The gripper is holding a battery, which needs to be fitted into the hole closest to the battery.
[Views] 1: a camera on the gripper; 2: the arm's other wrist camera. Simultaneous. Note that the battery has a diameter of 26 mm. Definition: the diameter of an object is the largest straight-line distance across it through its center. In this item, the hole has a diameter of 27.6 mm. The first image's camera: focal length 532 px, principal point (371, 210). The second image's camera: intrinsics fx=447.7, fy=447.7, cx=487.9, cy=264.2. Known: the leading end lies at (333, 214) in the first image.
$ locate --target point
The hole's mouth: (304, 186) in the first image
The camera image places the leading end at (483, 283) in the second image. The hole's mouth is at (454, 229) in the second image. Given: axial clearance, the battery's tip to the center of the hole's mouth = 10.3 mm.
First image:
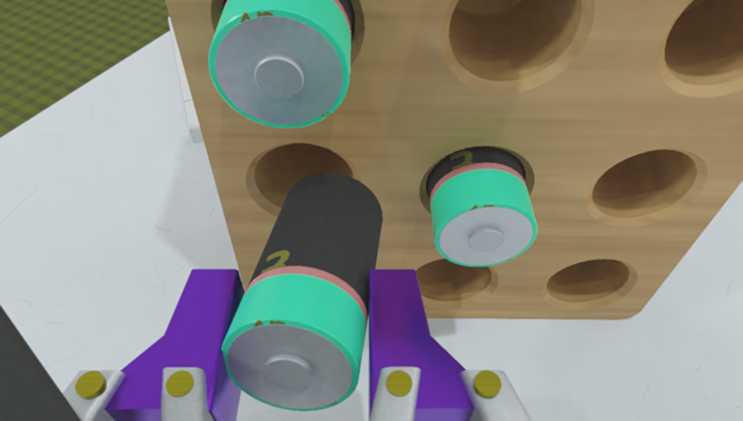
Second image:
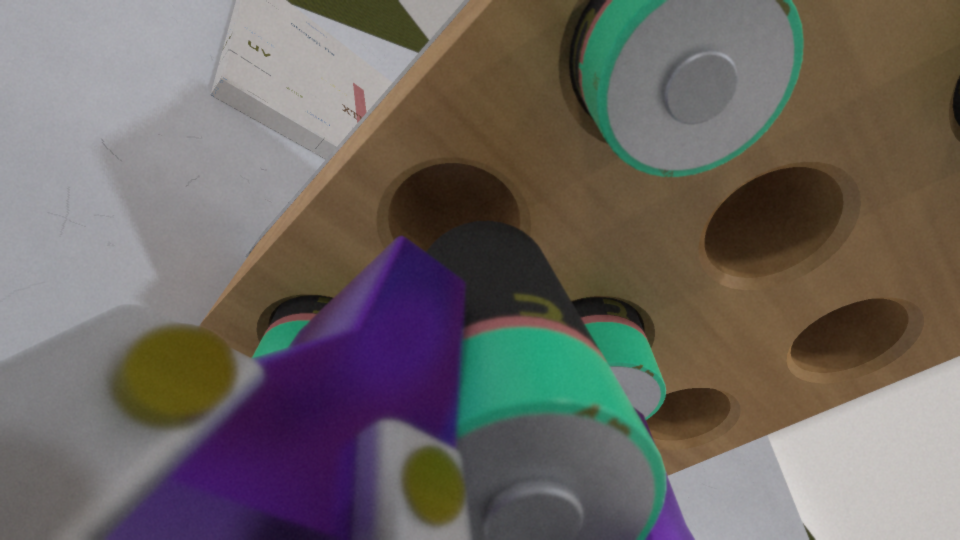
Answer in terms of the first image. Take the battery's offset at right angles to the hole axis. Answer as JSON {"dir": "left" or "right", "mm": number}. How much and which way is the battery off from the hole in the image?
{"dir": "right", "mm": 8.4}
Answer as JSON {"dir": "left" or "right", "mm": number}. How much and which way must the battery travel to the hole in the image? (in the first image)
{"dir": "left", "mm": 8.4}
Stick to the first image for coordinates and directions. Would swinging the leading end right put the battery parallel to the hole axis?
no
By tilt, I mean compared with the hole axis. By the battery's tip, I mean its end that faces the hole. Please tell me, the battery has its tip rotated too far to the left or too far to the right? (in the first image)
Too far to the right.
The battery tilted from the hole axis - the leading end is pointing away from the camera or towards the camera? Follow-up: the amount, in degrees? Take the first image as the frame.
13 degrees away
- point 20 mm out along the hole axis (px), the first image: (297, 243)
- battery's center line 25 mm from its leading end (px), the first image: (315, 278)
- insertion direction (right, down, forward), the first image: [-0.01, -0.75, 0.66]
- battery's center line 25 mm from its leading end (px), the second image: (499, 358)
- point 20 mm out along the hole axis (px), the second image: (448, 293)
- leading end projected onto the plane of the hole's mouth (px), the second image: (483, 253)
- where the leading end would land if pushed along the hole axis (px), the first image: (334, 186)
